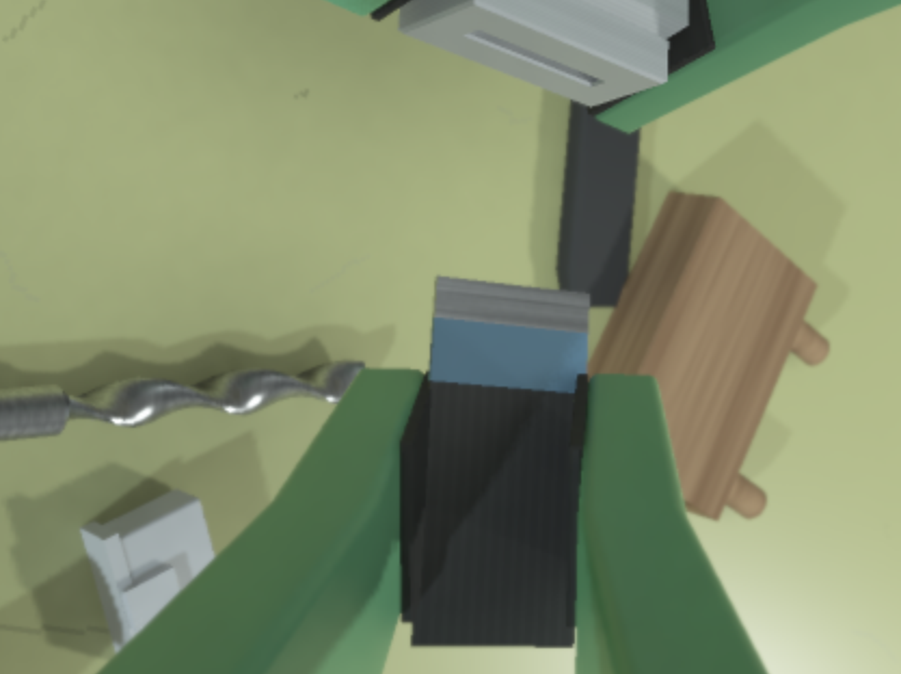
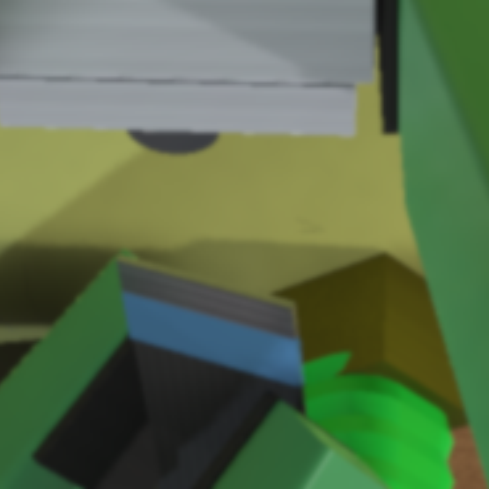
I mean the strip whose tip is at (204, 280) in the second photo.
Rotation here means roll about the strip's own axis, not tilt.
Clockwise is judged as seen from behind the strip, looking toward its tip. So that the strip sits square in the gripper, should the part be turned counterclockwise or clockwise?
counterclockwise
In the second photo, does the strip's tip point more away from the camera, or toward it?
toward
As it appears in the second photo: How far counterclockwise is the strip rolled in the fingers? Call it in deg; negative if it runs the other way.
28
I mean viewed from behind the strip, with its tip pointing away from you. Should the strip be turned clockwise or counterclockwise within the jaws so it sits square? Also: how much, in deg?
counterclockwise, 28 degrees
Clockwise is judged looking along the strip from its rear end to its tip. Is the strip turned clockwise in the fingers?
yes
